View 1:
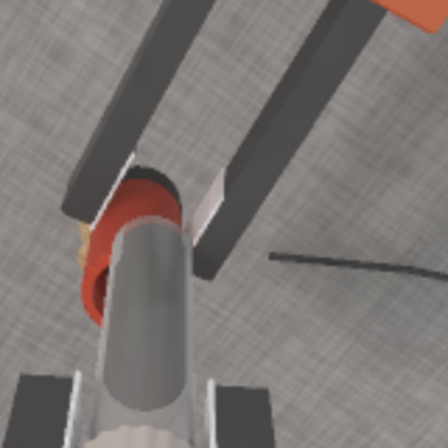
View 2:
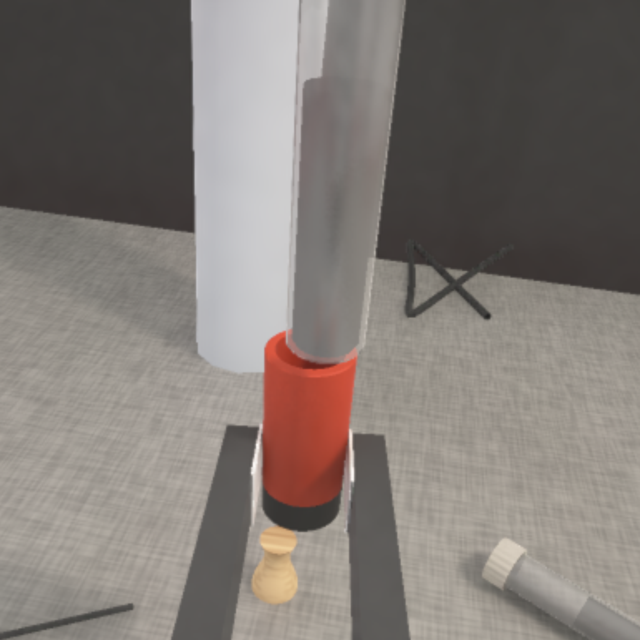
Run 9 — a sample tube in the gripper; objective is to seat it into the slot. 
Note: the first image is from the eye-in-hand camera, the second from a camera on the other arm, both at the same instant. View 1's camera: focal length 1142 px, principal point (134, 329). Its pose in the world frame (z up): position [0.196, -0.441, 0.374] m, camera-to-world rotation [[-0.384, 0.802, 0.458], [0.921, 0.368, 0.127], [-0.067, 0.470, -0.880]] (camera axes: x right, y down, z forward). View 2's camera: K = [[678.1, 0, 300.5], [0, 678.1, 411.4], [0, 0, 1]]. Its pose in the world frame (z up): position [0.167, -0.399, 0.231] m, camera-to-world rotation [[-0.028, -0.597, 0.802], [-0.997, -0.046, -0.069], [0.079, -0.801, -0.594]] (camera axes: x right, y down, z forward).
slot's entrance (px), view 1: (130, 294)
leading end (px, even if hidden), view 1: (152, 250)
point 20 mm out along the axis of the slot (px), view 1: (126, 338)
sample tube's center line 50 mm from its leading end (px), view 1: (144, 375)
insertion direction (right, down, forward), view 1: [0.04, -0.48, 0.88]
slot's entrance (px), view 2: (310, 349)
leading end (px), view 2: (324, 345)
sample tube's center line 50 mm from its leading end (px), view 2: (345, 85)
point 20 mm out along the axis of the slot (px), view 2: (315, 272)
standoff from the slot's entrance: 11 mm
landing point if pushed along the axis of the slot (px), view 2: (321, 389)
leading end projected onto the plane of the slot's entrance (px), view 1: (153, 228)
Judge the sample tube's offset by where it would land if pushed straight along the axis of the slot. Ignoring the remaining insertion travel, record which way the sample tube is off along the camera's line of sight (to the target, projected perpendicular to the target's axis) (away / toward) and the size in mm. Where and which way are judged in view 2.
Toward, 16 mm
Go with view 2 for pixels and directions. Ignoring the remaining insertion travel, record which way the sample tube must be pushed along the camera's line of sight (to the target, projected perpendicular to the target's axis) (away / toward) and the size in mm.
Away, 16 mm
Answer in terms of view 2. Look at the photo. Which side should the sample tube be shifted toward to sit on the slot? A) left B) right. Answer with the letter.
A
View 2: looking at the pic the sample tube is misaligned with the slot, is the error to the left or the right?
to the right
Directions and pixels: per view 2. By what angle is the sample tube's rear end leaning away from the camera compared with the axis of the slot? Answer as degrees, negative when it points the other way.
0.0
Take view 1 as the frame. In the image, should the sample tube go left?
Yes
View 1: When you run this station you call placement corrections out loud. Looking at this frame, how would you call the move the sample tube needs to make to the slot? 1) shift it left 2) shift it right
1
